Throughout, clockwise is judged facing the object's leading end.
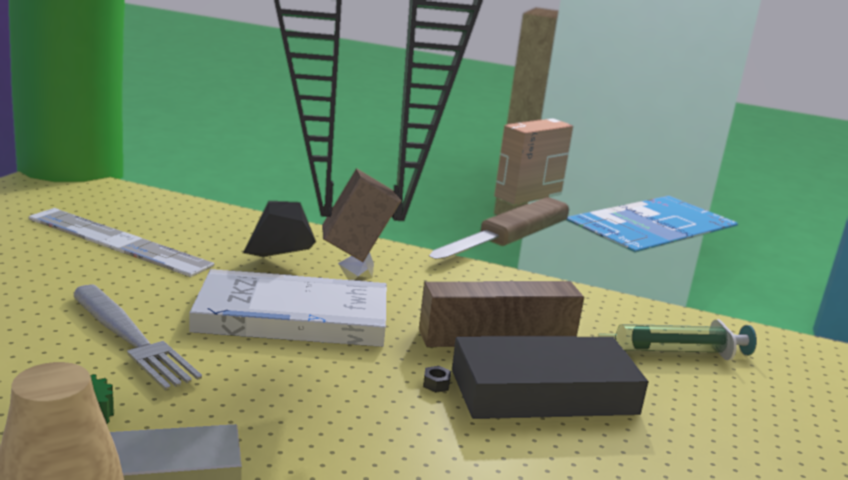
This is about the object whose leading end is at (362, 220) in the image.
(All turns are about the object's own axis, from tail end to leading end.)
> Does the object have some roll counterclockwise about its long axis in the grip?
No
